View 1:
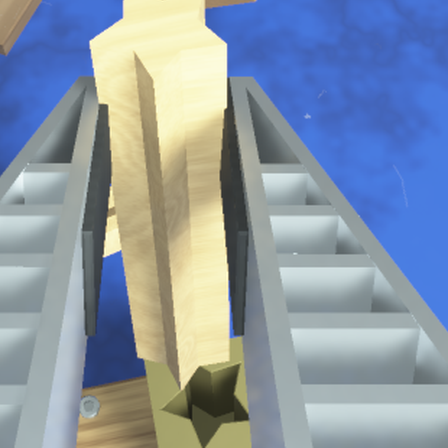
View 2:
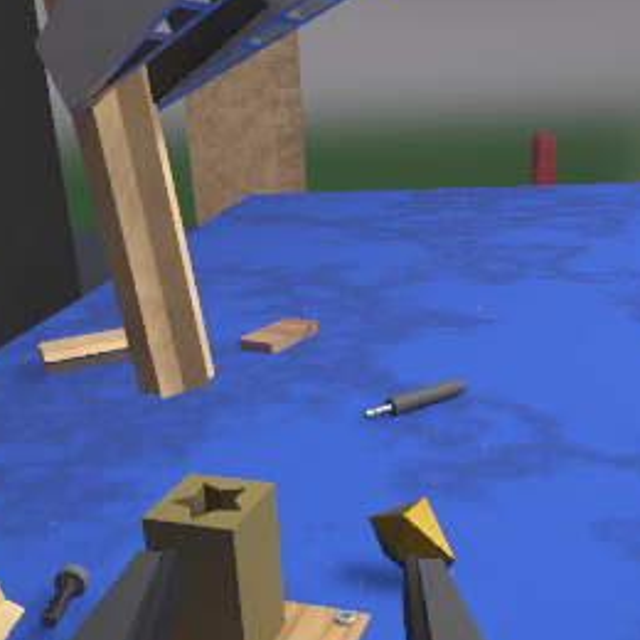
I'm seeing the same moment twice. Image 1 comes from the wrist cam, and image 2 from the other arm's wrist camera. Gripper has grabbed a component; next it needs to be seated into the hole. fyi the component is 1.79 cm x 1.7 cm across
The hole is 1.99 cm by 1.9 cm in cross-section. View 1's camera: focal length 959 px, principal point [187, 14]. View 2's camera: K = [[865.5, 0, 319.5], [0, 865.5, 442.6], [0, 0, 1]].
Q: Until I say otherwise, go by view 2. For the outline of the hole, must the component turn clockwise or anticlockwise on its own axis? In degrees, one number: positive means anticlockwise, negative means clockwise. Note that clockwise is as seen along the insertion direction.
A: -4.1
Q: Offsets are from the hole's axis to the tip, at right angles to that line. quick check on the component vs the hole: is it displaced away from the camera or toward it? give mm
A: toward the camera, 1.7 mm
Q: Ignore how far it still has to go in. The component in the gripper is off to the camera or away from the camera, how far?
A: To the camera, 1.7 mm.
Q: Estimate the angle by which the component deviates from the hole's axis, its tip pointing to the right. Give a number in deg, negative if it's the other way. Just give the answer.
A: 6.0
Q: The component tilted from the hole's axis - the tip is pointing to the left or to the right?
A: right
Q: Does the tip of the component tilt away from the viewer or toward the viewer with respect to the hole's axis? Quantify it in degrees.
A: 5.9 deg toward
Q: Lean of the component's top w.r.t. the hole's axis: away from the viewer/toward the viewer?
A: away
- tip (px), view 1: [184, 345]
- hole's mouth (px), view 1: [208, 398]
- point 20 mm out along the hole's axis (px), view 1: [205, 370]
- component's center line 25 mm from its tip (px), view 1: [179, 279]
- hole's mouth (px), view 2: [210, 499]
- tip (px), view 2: [180, 386]
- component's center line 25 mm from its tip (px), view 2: [155, 278]
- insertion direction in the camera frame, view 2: [0.05, 0.92, 0.40]
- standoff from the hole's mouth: 30.5 mm
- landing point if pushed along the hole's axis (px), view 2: [194, 504]
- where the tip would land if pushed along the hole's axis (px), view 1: [190, 390]
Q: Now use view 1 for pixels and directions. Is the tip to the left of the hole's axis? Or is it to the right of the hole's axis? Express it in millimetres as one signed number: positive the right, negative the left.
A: -3.6
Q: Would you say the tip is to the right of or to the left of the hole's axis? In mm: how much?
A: 3.6 mm left
